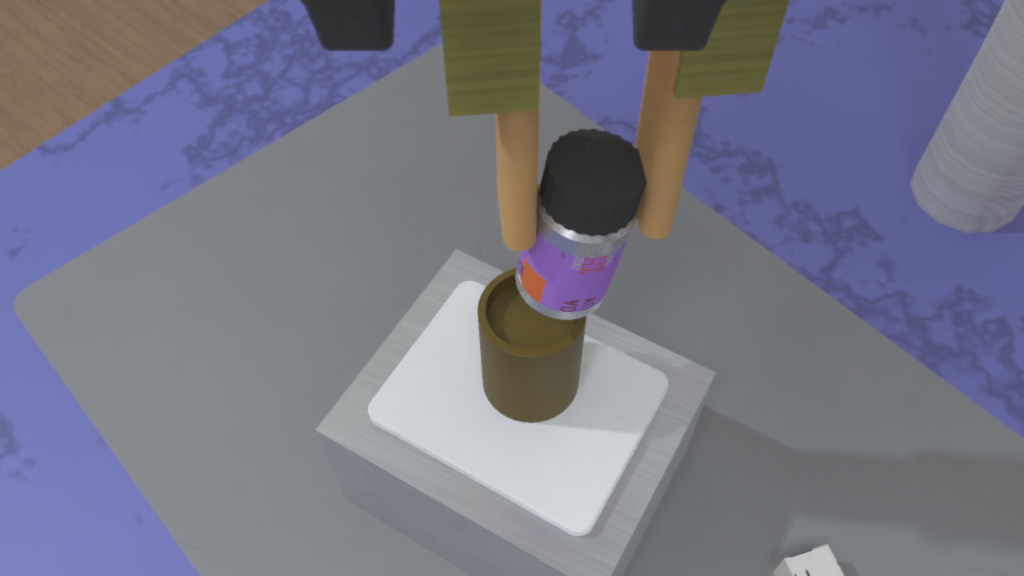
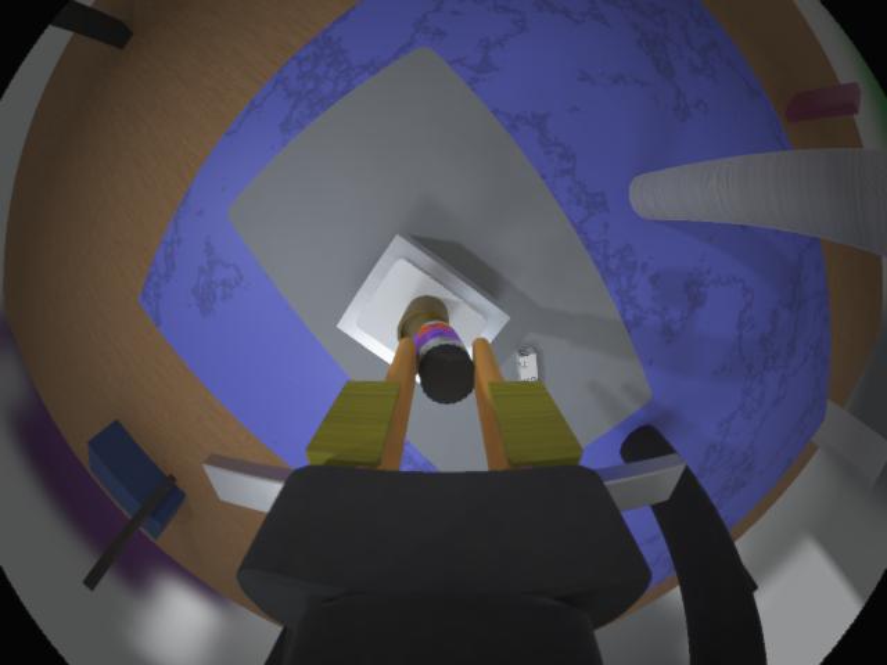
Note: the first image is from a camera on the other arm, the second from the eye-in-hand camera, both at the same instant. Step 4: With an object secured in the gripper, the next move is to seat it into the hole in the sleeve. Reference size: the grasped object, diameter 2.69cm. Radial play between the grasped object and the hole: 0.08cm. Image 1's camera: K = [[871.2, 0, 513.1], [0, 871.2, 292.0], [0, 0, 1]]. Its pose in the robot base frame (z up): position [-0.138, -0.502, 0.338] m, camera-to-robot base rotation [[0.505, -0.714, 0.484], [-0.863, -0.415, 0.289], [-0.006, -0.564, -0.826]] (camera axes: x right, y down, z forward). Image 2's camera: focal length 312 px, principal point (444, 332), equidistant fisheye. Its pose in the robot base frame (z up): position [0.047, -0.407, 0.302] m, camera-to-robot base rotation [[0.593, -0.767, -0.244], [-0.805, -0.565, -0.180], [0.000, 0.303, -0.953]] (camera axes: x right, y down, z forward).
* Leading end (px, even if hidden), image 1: (559, 284)
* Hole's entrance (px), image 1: (532, 309)
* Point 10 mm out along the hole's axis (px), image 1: (532, 290)
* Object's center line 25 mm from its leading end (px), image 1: (577, 231)
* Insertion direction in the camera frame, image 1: [0.01, 0.56, 0.83]
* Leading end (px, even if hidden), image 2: (435, 341)
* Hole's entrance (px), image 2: (422, 334)
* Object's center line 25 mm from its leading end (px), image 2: (441, 357)
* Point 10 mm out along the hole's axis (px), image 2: (421, 339)
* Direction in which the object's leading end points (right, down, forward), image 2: [-0.15, -0.30, 0.94]
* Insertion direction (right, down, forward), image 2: [0.00, -0.30, 0.95]
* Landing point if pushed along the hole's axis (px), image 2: (435, 335)
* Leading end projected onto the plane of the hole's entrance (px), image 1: (558, 308)
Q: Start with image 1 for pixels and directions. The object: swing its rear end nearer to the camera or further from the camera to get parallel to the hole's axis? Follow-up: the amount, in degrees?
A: 1.4° nearer
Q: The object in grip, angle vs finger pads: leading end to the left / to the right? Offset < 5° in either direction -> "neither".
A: Left
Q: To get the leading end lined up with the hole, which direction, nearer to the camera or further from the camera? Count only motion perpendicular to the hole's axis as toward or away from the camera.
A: Nearer
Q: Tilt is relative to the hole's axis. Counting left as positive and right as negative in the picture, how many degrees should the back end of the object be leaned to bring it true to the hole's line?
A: 8.4°
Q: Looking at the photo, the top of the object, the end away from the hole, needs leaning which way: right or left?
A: left
